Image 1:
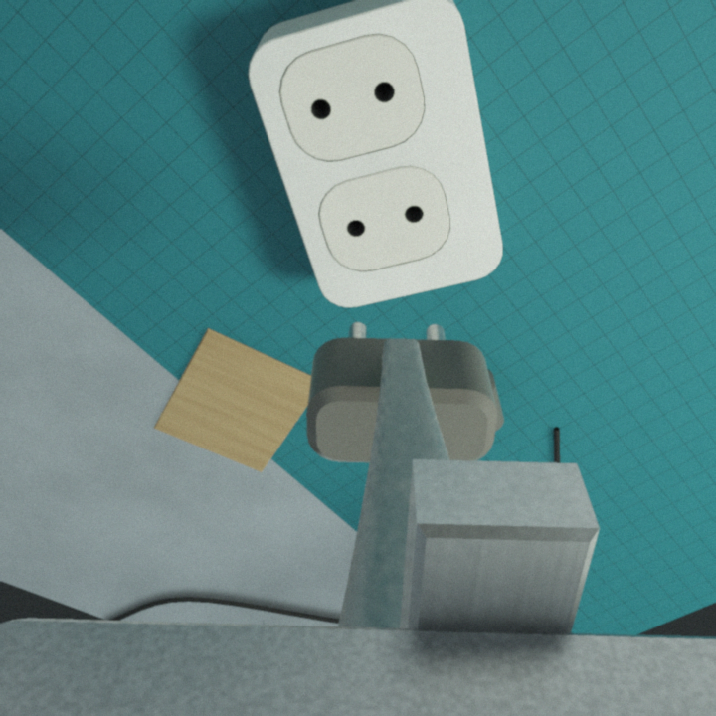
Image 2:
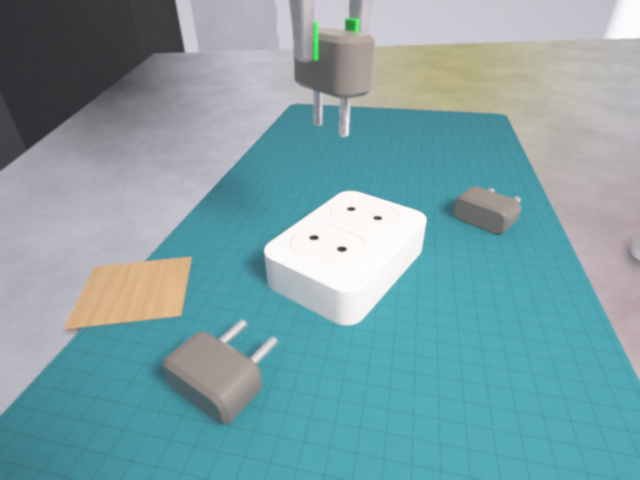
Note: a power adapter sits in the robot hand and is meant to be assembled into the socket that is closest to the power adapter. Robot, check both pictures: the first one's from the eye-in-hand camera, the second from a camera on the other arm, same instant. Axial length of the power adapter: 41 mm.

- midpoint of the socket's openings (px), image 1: (384, 221)
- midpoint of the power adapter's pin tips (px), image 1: (396, 330)
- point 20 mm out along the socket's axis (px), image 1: (386, 249)
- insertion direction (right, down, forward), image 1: [0.01, -0.57, 0.82]
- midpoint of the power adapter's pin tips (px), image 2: (330, 129)
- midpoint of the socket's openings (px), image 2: (327, 243)
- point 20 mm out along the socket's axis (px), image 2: (327, 212)
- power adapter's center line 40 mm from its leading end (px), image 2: (332, 33)
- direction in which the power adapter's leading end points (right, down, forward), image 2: [-0.01, 0.84, 0.54]
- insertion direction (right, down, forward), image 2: [0.02, 0.82, 0.57]
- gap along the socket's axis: 64.8 mm
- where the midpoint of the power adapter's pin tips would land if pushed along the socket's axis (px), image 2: (330, 244)
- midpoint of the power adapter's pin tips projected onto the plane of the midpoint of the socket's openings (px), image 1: (389, 219)

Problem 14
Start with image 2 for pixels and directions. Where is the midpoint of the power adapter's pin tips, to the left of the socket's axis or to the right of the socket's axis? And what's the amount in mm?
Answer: right, 1.4 mm

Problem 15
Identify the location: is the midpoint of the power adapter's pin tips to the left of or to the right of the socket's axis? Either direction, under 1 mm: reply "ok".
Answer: right

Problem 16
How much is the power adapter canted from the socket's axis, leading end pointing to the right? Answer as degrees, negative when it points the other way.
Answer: -1

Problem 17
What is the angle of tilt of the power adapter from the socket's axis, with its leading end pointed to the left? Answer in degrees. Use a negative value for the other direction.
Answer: 1

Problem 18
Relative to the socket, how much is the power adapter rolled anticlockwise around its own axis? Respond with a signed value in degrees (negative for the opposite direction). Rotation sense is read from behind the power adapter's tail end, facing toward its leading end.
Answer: -16

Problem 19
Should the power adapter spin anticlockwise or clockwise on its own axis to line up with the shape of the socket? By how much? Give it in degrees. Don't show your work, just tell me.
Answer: anticlockwise, 16°

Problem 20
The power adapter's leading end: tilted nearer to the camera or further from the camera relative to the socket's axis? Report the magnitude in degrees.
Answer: nearer, 2°

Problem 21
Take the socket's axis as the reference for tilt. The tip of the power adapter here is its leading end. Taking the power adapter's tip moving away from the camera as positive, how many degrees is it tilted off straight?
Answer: -2°

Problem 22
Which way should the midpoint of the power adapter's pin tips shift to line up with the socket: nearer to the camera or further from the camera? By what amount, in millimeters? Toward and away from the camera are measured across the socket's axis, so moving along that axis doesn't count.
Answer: further, 0.9 mm
